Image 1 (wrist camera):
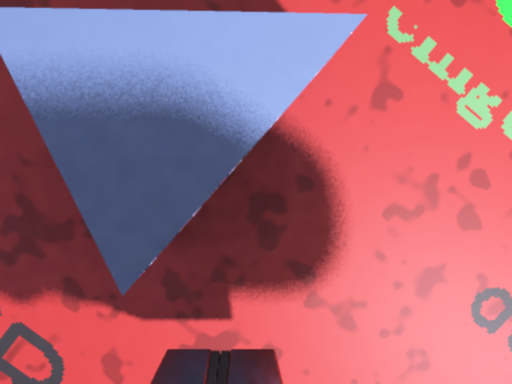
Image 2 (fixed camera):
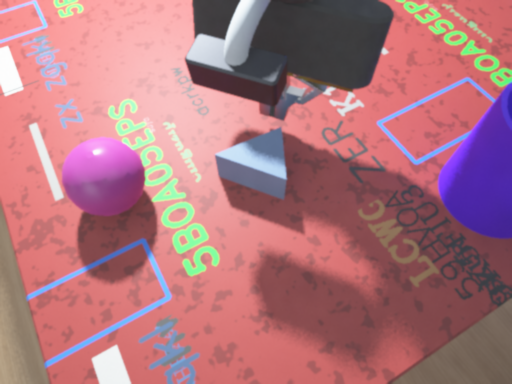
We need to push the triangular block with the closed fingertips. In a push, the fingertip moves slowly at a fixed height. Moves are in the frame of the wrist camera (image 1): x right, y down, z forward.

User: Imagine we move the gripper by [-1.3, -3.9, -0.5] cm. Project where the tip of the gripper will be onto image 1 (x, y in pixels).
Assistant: [155, 188]

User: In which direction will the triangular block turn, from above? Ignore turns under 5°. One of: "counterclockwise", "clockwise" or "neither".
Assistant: clockwise

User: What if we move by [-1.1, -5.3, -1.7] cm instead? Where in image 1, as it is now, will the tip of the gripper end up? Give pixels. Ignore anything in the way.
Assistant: [150, 102]

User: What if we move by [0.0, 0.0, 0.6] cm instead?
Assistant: [223, 357]

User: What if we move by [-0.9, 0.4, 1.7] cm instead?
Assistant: [194, 355]
